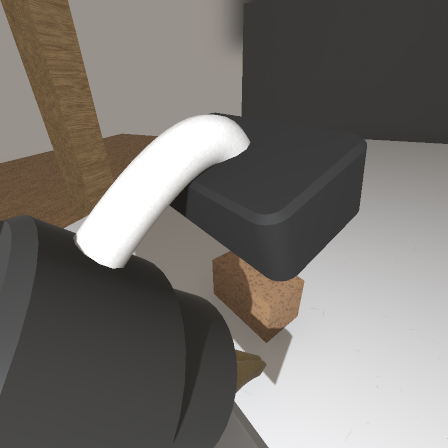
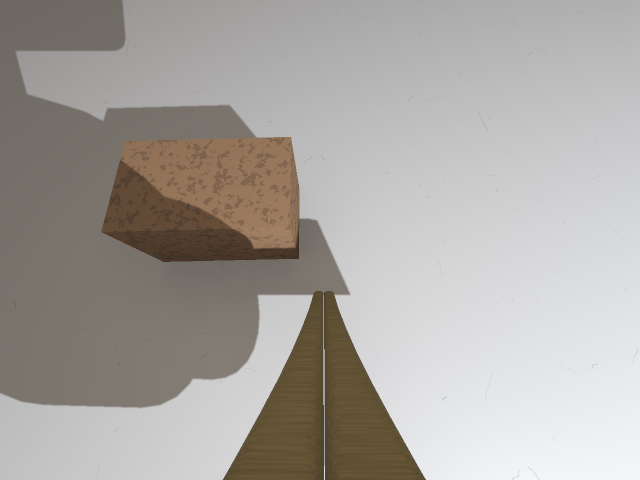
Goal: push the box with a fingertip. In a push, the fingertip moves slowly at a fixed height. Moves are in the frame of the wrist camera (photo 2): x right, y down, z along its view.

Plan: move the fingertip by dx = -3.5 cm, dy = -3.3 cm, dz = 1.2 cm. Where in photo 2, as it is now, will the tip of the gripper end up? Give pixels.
(247, 221)

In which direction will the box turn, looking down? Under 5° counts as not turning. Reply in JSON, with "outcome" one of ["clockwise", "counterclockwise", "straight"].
{"outcome": "counterclockwise"}
